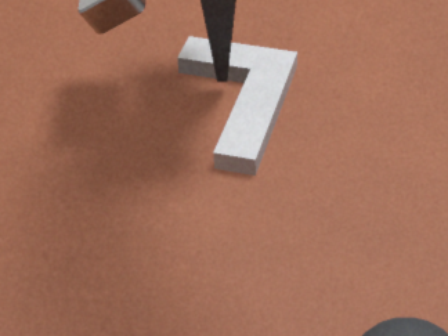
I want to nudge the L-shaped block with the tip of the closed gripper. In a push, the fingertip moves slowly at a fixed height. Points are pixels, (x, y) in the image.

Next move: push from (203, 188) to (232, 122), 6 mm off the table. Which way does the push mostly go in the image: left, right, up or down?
up

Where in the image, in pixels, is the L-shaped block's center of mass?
(245, 91)

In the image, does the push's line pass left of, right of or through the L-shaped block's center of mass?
Through it

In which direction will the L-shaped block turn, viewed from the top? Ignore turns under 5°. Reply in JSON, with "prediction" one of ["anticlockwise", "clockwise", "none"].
{"prediction": "none"}
